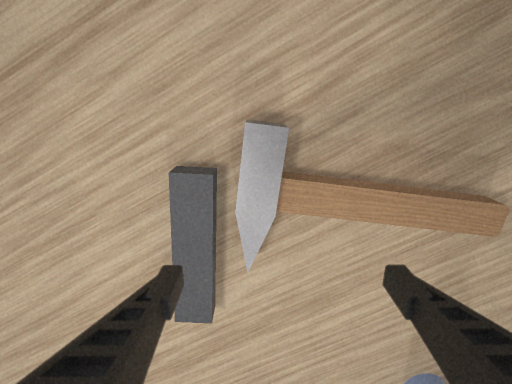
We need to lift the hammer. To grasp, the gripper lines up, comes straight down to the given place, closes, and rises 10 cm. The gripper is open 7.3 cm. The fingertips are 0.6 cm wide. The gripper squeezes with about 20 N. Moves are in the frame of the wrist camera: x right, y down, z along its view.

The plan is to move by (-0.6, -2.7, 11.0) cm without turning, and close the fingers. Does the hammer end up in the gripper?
No

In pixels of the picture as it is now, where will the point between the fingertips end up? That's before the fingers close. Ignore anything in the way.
(261, 196)
